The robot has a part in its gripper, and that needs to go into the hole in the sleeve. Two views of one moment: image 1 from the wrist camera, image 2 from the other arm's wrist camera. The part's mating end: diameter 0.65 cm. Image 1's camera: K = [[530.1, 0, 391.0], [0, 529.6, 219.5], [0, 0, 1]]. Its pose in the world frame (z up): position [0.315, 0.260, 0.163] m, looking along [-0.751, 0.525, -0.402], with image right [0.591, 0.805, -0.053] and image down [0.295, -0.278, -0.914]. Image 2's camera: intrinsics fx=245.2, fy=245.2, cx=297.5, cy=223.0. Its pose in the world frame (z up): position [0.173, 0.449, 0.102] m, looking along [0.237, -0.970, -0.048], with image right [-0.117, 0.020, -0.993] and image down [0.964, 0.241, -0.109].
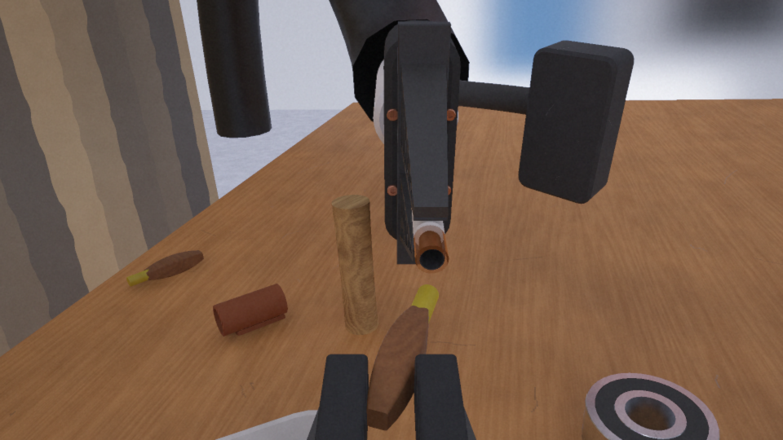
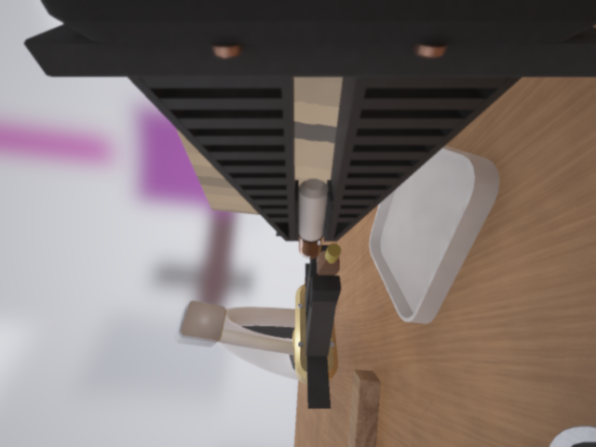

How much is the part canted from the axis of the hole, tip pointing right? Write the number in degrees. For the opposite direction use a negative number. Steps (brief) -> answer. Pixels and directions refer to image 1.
Tip at (428, 292)
30 mm back along its center line: (399, 364)
If it were straight, that would be at (435, 367)
The difference has a component of 35.9 px left
At about 3.99 px/mm, that's 35.9 / 3.99 = 9.0 mm
Its back end leans asin(9.0 / 30) = 17° that way, so its tip points right
So: 17

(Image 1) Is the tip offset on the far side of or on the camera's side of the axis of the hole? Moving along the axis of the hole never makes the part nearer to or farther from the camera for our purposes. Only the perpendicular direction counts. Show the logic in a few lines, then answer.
Image 1: tip at (428, 292), hole at (432, 259)
Image 2: tip at (334, 249), hole at (309, 249)
Let g be the gap along the axis, d the offset away from image 1's camera, and s the offset to the right in image 1
s ≈ -2.0 mm
In image 1 it looks 9.7 mm out along the axis: 0.56 g + 0.83 d + 0.01 s = 9.7
In image 2 it looks 11.1 mm across the axis (right is positive): 1.0 d - 0.04 s = 11.1
Solving: g = 1.0 mm, d = 11.0 mm
So: far side
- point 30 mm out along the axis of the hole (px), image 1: (440, 329)
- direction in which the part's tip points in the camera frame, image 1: [0.30, -0.49, 0.82]
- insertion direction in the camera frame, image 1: [0.00, -0.50, 0.87]
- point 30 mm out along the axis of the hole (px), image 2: (307, 280)
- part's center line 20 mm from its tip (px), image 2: (329, 260)
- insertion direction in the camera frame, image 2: [0.00, -0.64, -0.77]
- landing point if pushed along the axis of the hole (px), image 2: (334, 248)
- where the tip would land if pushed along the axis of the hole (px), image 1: (428, 290)
